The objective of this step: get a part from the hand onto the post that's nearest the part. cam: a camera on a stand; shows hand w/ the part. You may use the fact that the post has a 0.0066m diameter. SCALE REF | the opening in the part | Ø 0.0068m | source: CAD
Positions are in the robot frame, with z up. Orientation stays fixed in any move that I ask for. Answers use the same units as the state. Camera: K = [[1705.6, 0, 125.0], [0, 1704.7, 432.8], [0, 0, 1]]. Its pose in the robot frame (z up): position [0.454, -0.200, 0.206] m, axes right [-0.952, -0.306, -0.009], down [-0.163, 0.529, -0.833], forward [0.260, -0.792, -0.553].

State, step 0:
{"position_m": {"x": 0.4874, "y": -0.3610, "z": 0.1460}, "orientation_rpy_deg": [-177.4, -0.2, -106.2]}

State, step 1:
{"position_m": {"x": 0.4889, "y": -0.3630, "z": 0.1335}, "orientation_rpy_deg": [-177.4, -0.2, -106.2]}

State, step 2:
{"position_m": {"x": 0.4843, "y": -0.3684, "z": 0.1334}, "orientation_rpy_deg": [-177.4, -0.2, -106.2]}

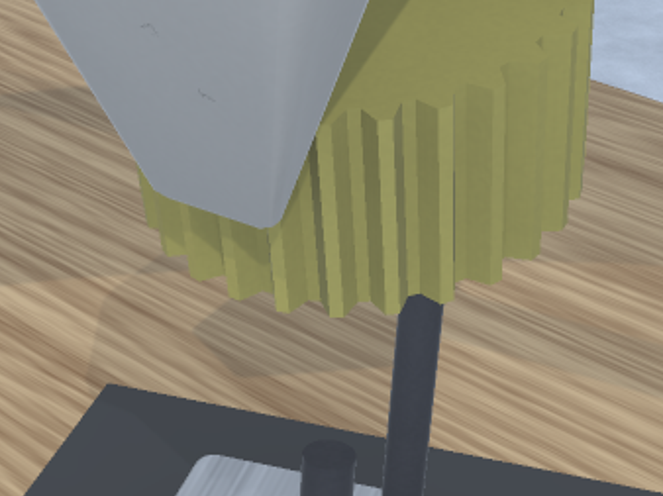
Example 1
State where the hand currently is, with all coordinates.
{"x": 0.4843, "y": -0.3684, "z": 0.1334}
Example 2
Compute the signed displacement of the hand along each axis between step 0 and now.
{"x": -0.0031, "y": -0.0074, "z": -0.0126}
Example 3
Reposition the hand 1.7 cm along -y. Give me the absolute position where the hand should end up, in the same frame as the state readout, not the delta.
{"x": 0.4843, "y": -0.3854, "z": 0.1334}
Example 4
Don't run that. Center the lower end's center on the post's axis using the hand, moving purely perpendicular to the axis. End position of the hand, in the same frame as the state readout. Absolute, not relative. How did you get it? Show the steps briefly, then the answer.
Now at {"x": 0.4843, "y": -0.3684, "z": 0.1334}
Move by {"x": 0.0010, "y": 0.0003, "z": 0.0000}
x: 0.4843 + 0.0010 = 0.4853
y: -0.3684 + 0.0003 = -0.3681
z: 0.1334 + 0.0000 = 0.1334
So: {"x": 0.4853, "y": -0.3681, "z": 0.1334}
